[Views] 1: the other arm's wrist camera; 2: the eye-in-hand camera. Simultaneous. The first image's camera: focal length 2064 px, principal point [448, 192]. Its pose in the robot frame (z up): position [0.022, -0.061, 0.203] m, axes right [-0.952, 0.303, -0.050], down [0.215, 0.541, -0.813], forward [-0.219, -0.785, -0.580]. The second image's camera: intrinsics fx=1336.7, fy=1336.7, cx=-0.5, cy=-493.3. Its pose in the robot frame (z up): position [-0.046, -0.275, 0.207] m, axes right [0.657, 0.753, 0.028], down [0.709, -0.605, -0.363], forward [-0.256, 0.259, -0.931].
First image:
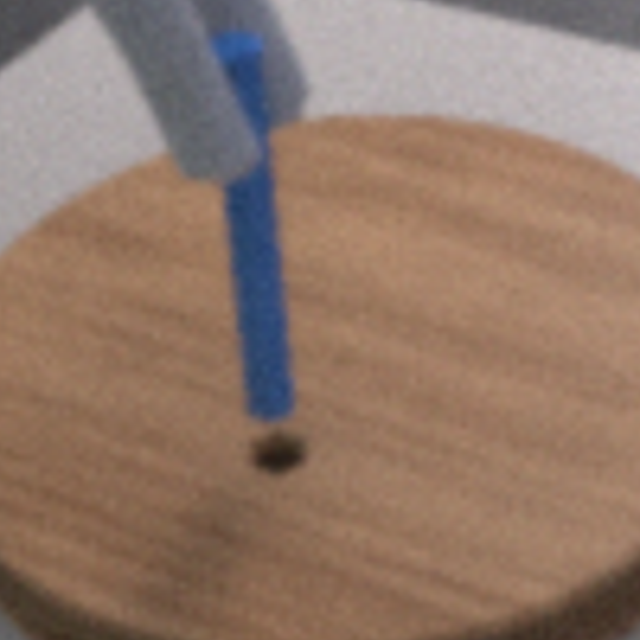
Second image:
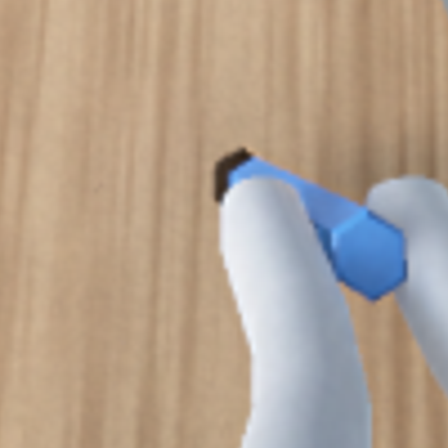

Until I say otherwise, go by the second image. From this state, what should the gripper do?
Roll the held peg 6° clockwise, as seen from its rear end. Then push it straight in.
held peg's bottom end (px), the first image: [271, 408]
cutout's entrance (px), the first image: [276, 452]
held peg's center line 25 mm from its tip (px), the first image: [255, 250]
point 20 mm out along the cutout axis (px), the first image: [261, 333]
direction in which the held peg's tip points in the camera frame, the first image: [0.03, 0.83, 0.56]
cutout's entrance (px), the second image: [243, 182]
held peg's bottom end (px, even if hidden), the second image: [255, 189]
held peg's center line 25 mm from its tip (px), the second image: [298, 214]
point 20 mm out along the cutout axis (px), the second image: [279, 202]
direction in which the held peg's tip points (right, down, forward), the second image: [0.00, 0.37, 0.93]
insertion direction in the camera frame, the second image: [-0.03, 0.36, 0.93]
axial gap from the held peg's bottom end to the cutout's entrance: 7.6 mm
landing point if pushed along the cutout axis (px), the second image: [243, 182]
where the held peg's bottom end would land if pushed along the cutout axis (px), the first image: [277, 452]
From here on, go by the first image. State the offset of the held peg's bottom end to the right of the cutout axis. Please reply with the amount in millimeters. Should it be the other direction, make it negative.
0.1
